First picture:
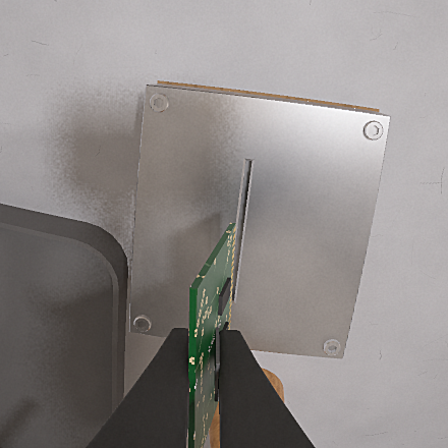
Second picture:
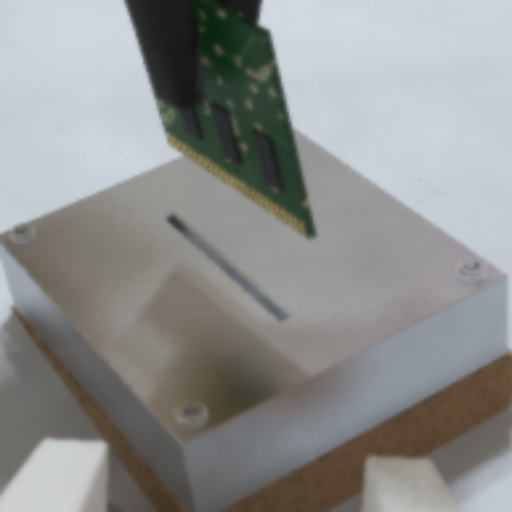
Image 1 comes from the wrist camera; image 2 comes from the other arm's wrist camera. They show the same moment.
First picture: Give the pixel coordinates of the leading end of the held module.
[229, 303]

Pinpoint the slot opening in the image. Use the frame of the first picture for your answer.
[239, 234]

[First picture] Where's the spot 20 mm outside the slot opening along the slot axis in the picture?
[236, 254]

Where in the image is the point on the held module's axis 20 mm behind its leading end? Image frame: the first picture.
[215, 334]

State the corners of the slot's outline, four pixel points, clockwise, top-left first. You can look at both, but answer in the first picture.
[245, 160], [251, 161], [233, 301], [228, 300]

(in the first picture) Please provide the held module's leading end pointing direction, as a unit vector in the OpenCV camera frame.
[0.15, -0.18, 0.97]

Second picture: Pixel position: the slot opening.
[223, 262]

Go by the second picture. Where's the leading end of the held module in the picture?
[238, 188]

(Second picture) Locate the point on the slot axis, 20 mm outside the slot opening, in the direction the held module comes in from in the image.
[211, 189]

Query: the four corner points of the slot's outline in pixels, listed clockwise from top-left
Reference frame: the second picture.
[165, 216], [172, 212], [289, 314], [281, 318]

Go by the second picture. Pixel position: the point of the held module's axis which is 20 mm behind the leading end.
[217, 109]

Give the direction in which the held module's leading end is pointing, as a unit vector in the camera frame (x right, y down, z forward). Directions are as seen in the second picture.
[0.20, 0.73, 0.65]

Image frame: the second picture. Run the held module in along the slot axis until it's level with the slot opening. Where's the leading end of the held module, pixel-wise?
[253, 290]

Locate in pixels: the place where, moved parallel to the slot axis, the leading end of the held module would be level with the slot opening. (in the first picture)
[234, 269]

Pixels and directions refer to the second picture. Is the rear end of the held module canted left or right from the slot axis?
Left

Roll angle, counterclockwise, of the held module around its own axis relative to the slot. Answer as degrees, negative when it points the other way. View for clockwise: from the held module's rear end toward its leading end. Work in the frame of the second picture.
4

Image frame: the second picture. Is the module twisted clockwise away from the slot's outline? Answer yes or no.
No

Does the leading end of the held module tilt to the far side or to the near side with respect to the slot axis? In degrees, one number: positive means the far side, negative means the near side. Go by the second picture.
3

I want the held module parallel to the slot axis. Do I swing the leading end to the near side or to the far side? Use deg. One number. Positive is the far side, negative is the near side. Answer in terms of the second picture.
-3

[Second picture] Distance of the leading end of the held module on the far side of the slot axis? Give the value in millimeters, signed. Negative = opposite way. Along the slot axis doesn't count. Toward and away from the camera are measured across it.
-12.1

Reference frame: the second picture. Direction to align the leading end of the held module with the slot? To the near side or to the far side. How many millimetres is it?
12.1 mm to the far side
